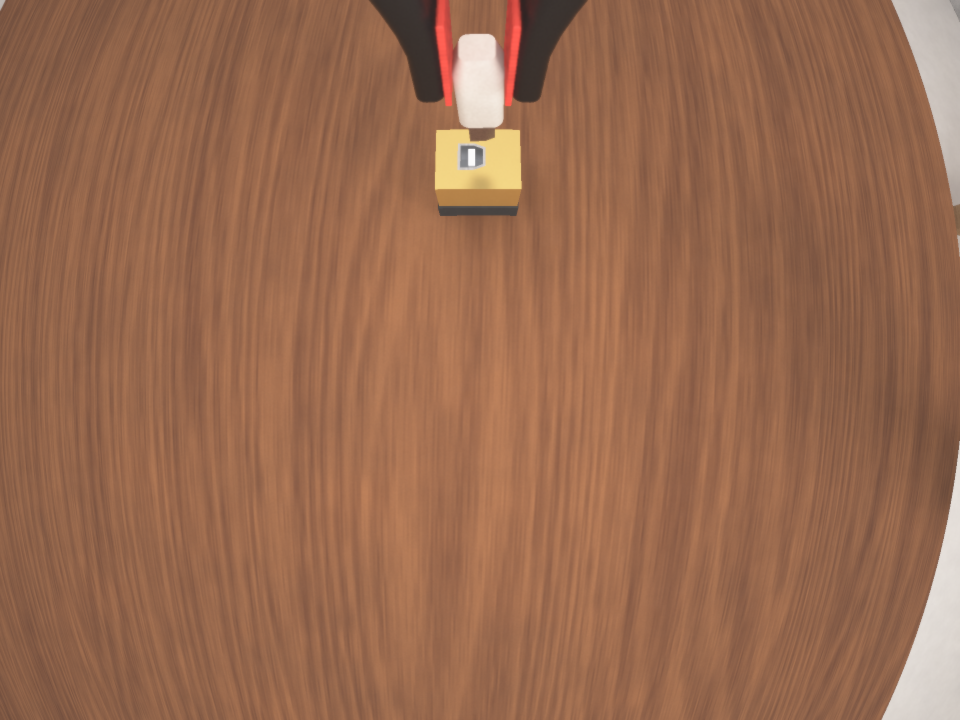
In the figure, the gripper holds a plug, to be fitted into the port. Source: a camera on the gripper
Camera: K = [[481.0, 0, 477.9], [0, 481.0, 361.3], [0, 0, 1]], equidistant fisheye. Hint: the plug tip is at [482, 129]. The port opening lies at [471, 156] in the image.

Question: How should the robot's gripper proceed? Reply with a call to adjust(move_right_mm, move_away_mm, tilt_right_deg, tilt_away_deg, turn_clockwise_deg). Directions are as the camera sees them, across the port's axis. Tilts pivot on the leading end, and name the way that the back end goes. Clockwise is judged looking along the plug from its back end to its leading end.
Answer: adjust(-3.5, 1.7, 2, 0, 0)

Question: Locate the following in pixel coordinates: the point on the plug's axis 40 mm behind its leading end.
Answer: [477, 50]

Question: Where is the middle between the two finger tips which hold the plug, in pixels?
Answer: [478, 77]

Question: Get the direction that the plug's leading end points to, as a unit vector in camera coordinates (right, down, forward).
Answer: [0.04, 0.00, 1.00]

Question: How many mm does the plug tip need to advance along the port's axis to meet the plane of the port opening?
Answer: 23 mm

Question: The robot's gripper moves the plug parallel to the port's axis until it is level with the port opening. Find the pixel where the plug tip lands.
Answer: [482, 160]
